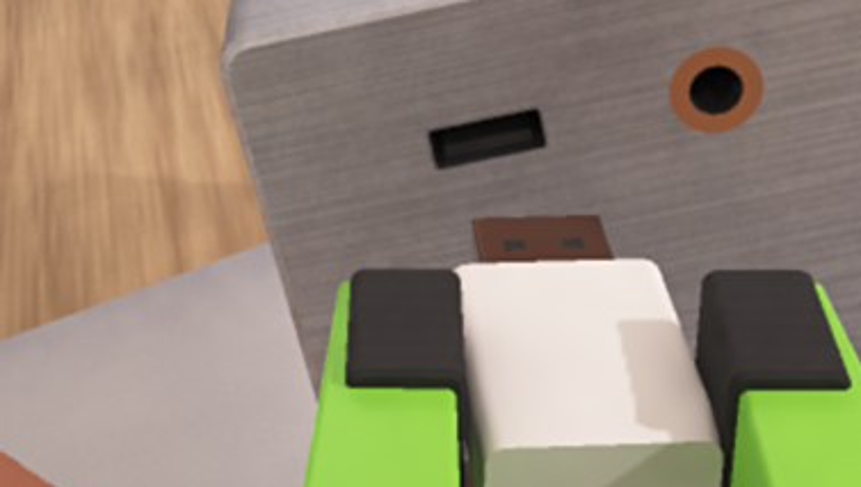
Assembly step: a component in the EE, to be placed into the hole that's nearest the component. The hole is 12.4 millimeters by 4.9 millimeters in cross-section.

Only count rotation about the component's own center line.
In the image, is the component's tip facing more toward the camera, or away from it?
away
